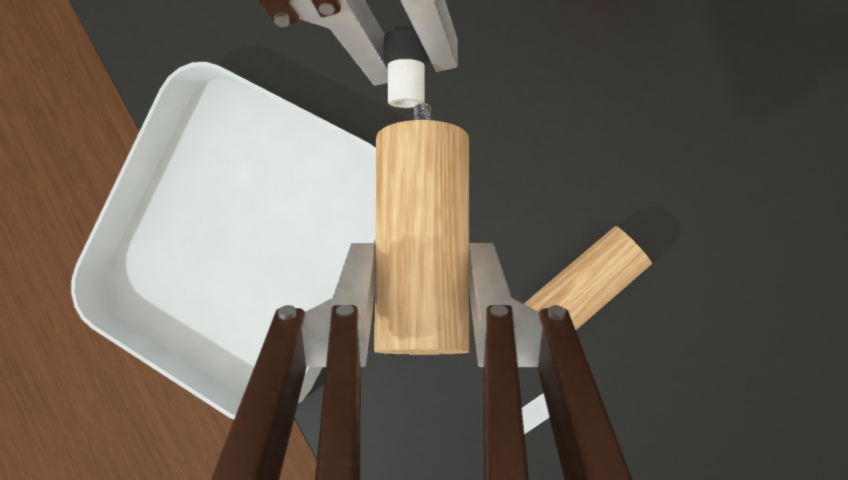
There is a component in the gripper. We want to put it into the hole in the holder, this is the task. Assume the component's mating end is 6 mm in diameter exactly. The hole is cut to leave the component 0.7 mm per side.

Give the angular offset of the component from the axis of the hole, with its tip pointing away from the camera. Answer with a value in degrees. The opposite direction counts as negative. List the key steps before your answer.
If it were straight, the component would be seen about 75° from end-on
It's seen about 64° from end-on
Its back end leans 75 - 64 = 11° toward the camera, so its tip points away from the camera
So: +11
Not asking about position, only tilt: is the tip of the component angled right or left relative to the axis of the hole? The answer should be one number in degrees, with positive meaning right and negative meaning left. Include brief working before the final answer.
Tip at [422, 106]
50 mm back along its center line: [422, 249]
If it were straight, that would be at [422, 253]
The difference has a component of 0.6 px left
At about 3.04 px/mm, that's 0.6 / 3.04 = 0.2 mm
Its back end leans asin(0.2 / 50) = 0° that way
So: 0
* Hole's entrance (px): [406, 103]
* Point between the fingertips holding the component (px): [422, 260]
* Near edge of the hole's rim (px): [406, 100]
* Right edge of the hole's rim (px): [416, 103]
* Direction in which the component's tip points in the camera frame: [0.00, -0.97, 0.23]
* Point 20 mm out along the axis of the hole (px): [406, 162]
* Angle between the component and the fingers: 47 degrees
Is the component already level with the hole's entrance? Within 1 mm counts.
Yes
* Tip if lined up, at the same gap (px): [406, 105]
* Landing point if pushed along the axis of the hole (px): [422, 104]
